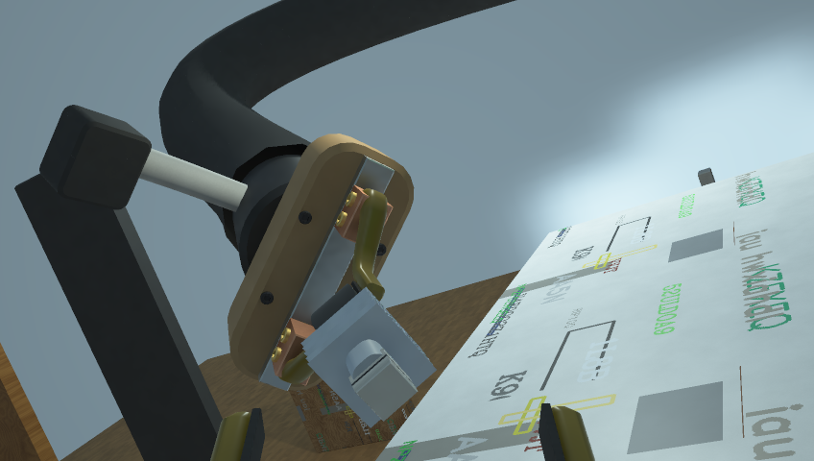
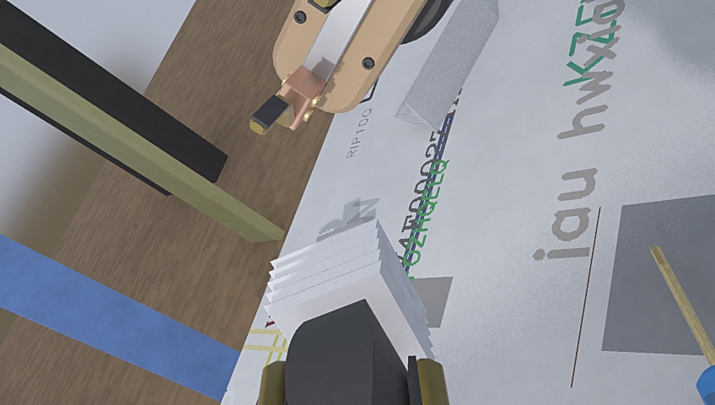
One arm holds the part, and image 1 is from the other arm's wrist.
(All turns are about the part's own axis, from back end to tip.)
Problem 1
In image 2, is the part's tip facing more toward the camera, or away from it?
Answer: away

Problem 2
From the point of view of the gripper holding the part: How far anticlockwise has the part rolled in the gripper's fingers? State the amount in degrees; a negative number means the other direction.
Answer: +24.5
